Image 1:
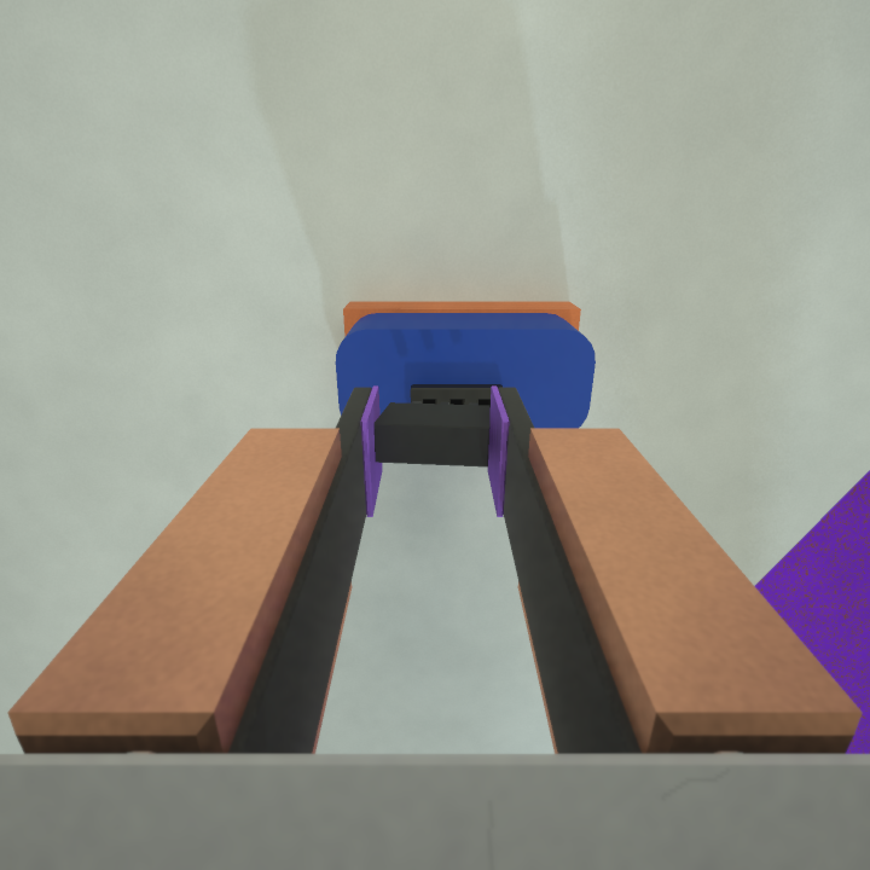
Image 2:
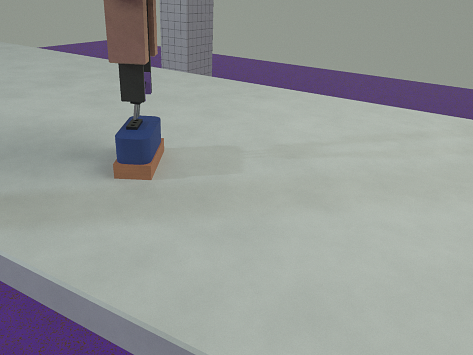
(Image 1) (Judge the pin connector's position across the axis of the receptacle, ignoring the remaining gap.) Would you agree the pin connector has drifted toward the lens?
Yes

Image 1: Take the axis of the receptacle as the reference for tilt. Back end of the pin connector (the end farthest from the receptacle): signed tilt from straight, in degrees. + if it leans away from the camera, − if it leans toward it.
-7°

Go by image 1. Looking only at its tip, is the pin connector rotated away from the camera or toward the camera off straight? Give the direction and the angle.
Away from the camera, 7°

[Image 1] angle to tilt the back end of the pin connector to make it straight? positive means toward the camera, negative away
-7°

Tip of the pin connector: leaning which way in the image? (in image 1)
Right

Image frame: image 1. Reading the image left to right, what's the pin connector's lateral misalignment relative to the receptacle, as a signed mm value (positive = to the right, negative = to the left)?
-3.4 mm
